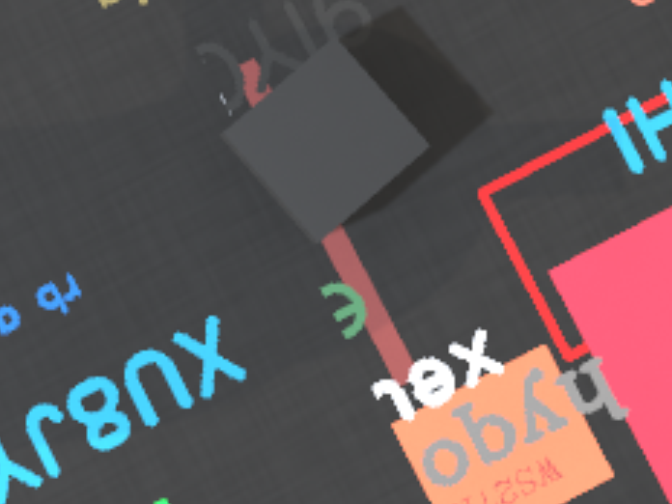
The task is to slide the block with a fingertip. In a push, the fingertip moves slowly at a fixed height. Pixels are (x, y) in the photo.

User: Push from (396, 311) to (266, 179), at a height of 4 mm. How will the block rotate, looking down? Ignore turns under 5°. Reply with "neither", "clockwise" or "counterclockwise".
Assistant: clockwise
